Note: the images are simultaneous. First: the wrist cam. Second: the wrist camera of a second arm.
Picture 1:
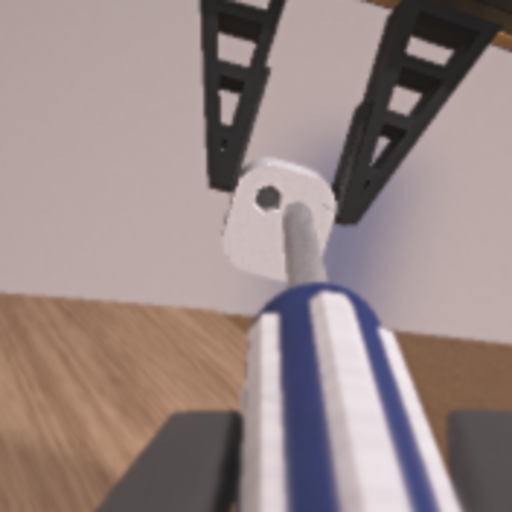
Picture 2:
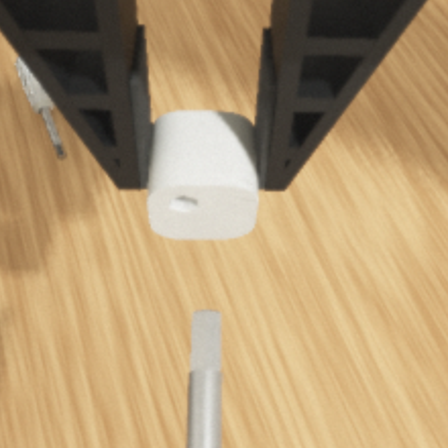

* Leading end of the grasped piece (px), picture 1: (296, 214)
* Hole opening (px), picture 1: (268, 199)
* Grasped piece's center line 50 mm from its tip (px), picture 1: (307, 284)
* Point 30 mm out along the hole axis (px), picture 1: (273, 221)
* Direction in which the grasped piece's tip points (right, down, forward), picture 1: [-0.10, -0.45, 0.89]
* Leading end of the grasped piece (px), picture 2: (206, 313)
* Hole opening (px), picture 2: (183, 203)
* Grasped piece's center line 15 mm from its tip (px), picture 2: (204, 405)
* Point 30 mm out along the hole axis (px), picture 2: (179, 361)
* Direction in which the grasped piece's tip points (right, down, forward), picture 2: [-0.02, -0.87, 0.50]
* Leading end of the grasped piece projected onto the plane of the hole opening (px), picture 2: (207, 200)
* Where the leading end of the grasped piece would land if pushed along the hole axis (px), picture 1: (290, 198)

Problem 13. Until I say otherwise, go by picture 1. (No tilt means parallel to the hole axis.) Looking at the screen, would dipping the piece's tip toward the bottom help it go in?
Yes

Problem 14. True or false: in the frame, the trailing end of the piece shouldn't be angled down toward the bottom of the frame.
True

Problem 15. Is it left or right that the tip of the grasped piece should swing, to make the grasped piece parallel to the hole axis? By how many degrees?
Left, 2°

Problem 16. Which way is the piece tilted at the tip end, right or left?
Right

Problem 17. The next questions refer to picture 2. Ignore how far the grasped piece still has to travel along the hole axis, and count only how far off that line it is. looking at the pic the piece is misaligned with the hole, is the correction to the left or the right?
to the left

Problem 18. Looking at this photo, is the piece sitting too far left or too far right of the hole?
It's sitting too far right.
